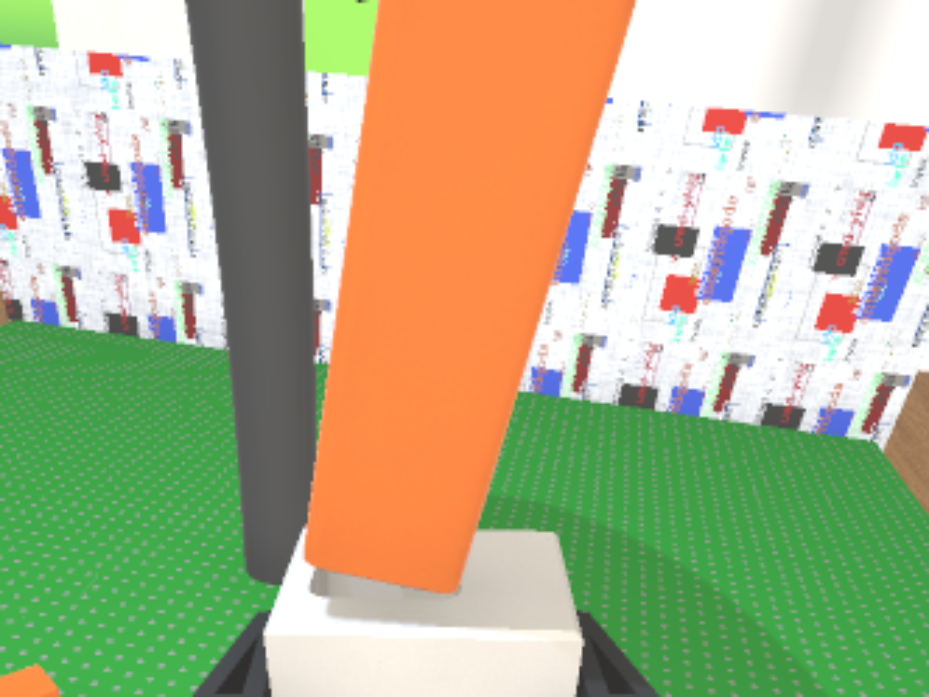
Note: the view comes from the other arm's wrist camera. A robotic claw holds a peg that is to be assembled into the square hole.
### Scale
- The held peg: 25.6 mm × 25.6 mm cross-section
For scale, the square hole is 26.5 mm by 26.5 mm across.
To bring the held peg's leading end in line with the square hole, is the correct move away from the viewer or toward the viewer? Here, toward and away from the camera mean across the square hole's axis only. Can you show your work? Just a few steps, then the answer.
Tip at (385, 541), square hole at (387, 563)
Gap along the axis ≈ 8.4 mm
Pushed straight in, it lands at (386, 584)
Its miss has a component of 21.3 px toward the viewer
Scale that way ≈ 2.57 px/mm
Offset = 21.3 / 2.57 = 8.3 mm
Answer: away

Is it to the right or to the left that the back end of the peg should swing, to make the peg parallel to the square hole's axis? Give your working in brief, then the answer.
Tip at (385, 541)
50 mm back along its center line: (455, 218)
If it were straight, that would be at (380, 201)
The difference has a component of 73.8 px to the right
At about 7.57 px/mm, that's 73.8 / 7.57 = 9.7 mm
Its back end leans asin(9.7 / 50) = 11° that way, so its tip points to the left
Answer: left

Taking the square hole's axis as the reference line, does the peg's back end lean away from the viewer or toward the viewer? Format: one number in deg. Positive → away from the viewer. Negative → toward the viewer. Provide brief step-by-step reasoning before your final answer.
If it were straight, the peg would be seen about 65° from end-on
It's seen about 57° from end-on
Its back end leans 65 - 57 = 8° toward the viewer, so its tip points away from the viewer
Answer: -8

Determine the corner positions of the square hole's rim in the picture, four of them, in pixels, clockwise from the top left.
(326, 531), (459, 534), (459, 600), (305, 596)

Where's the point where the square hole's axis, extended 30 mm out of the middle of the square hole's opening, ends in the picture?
(385, 398)

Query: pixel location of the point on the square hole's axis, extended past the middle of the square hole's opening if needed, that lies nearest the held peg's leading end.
(387, 521)
